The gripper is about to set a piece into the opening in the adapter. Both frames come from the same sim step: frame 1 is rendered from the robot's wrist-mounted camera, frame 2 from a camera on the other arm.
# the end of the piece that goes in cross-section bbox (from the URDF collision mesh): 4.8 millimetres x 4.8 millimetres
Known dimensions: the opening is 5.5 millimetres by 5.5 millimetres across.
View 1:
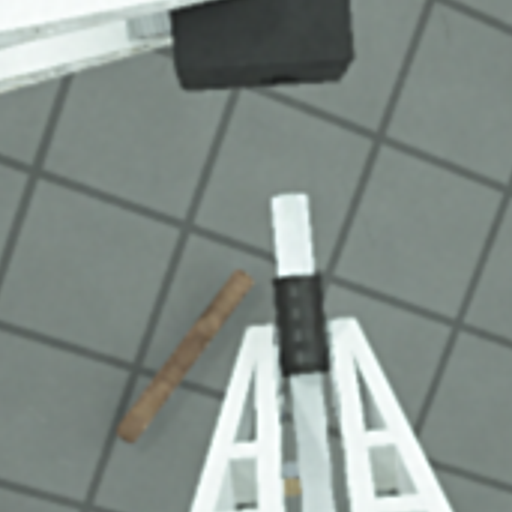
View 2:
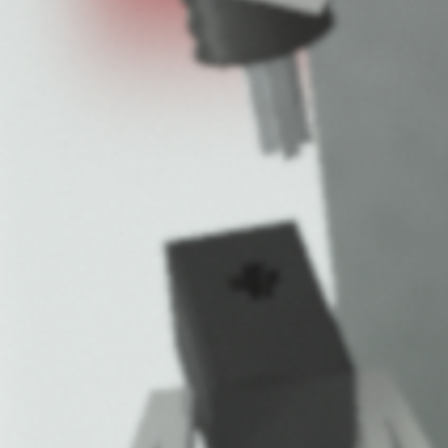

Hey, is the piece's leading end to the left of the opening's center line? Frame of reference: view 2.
no
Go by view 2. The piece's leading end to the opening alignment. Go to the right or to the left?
left
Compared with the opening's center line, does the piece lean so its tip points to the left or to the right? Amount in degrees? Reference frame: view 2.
7° right
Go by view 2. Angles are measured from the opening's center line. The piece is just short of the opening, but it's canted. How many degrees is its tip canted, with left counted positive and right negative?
-7°
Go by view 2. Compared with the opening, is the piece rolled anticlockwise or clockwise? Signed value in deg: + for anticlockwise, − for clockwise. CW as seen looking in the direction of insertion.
3
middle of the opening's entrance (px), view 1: [281, 79]
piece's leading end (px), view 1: [289, 197]
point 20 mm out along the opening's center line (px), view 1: [293, 225]
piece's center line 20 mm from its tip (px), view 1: [302, 337]
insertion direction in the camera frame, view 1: [-0.08, -0.99, -0.09]
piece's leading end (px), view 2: [285, 145]
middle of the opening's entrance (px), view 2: [257, 280]
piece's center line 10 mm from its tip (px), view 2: [268, 54]
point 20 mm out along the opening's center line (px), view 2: [248, 112]
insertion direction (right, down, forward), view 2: [-0.01, 0.70, 0.72]
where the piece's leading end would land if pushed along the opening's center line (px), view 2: [289, 275]
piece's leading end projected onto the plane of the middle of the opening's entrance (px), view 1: [279, 83]
